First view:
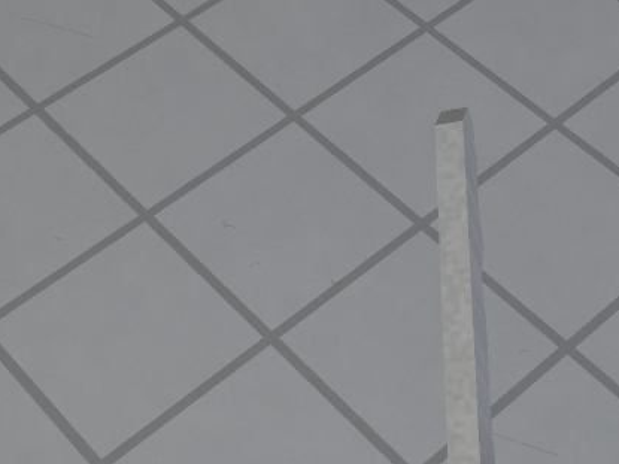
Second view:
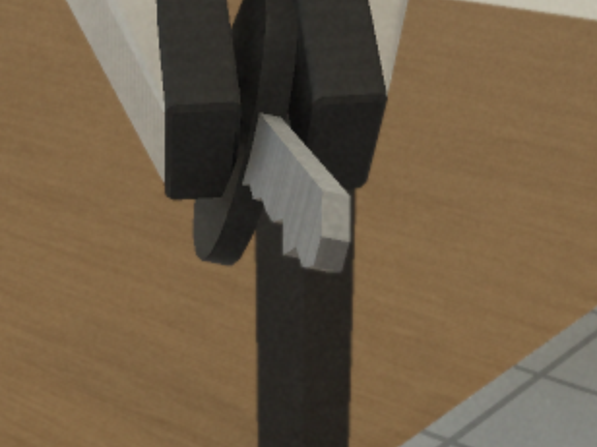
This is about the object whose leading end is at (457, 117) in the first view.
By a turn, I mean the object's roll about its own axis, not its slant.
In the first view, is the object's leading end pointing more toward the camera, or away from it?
away

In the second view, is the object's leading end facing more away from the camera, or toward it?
toward

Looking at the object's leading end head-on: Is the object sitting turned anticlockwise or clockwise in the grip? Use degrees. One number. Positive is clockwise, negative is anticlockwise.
15
